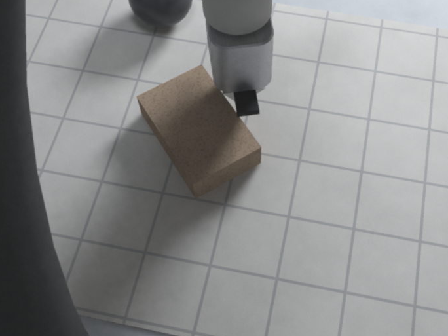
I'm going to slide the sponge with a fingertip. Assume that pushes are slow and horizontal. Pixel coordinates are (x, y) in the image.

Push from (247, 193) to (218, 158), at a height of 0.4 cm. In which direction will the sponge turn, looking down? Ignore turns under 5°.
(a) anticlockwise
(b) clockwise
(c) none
c

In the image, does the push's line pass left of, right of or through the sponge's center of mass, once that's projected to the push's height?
Through it

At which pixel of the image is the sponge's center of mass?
(198, 129)
